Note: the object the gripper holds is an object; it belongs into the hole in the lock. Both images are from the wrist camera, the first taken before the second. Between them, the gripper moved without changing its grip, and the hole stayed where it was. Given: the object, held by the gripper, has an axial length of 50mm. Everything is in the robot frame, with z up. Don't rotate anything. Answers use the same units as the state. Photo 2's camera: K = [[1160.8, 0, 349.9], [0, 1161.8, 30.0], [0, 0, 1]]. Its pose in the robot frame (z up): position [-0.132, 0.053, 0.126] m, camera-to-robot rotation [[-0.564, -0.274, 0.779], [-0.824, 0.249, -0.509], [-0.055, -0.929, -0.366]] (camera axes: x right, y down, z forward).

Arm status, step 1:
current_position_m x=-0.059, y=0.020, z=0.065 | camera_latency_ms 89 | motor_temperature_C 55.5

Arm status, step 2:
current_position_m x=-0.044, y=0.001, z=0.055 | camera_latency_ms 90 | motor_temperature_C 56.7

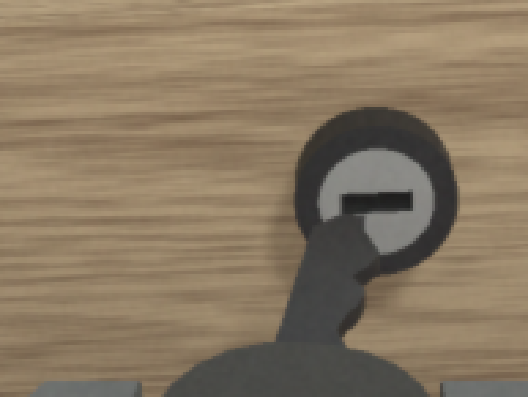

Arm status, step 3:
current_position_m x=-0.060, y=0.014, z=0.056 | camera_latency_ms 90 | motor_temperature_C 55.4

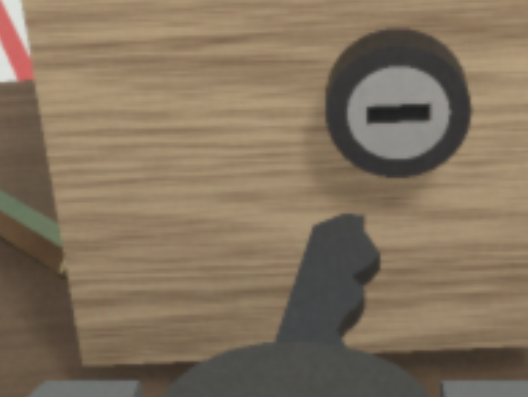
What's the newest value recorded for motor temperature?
55.4 C
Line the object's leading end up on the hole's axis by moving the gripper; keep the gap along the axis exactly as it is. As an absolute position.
x=-0.064, y=0.009, z=0.054
